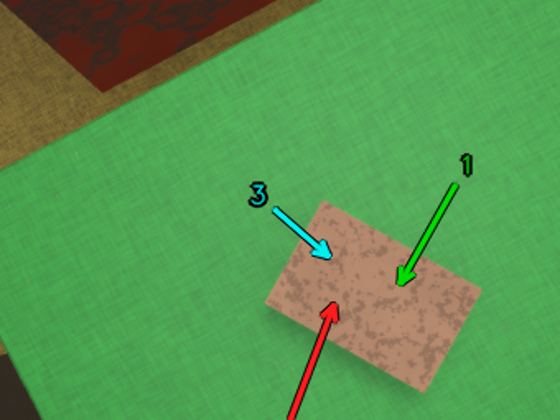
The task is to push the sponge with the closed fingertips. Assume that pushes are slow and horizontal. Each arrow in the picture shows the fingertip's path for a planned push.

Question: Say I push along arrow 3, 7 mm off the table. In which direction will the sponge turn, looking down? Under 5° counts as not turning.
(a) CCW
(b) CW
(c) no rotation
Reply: c
